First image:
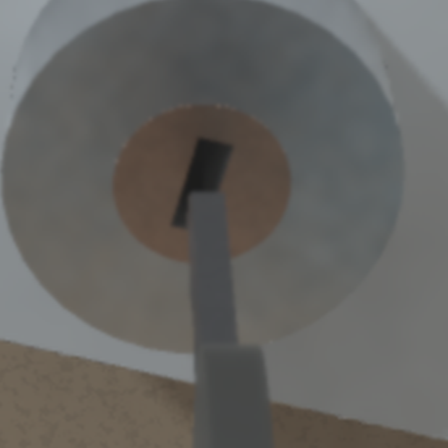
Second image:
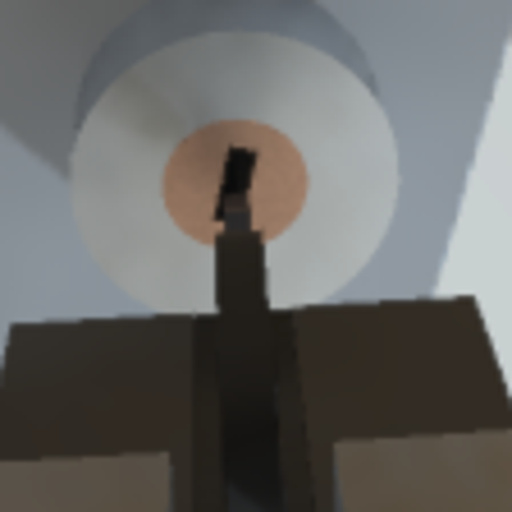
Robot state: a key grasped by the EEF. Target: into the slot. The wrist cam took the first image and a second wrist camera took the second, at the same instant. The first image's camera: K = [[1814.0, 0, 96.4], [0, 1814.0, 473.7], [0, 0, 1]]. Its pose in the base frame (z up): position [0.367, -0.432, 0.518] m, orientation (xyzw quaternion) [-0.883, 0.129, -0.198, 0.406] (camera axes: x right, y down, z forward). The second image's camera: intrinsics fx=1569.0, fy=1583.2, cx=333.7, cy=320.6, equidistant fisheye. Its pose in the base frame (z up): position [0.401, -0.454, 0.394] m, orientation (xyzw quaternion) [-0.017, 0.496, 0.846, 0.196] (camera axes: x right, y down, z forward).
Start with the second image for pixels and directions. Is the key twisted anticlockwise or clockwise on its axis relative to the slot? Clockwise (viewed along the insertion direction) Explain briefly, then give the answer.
Across its leading end, its midline runs from (223, 206) to (249, 205)
Matched to the slot, that would run from (223, 203) to (249, 208)
So it's rolled about 14° anticlockwise
Answer: Anticlockwise
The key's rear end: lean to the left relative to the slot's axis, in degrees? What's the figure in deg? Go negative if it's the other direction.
1
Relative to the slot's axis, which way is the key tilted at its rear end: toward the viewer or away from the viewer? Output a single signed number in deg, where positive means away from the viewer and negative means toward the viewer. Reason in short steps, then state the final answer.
If it were straight, the key would be seen about 29° from end-on
It's seen about 23° from end-on
Its rear end leans 29 - 23 = 6° toward the viewer, so its leading end points away from the viewer
Answer: -6
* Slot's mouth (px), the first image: (201, 186)
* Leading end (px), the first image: (204, 211)
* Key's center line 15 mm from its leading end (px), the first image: (213, 341)
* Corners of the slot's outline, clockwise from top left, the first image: (198, 136), (234, 145), (205, 234), (170, 225)
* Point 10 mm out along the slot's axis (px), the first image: (204, 254)
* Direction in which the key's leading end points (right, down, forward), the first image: [0.00, -0.68, 0.73]
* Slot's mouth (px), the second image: (235, 185)
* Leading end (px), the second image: (236, 206)
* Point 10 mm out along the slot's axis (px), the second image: (241, 241)
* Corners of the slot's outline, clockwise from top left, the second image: (228, 145), (258, 150), (242, 224), (212, 220)
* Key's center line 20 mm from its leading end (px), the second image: (242, 308)
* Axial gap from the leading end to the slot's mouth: 3.8 mm
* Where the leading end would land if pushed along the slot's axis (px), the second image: (234, 185)
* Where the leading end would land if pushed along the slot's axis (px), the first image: (203, 186)
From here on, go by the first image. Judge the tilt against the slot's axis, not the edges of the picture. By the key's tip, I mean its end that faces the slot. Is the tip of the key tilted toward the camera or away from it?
toward
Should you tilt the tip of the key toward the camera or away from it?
away
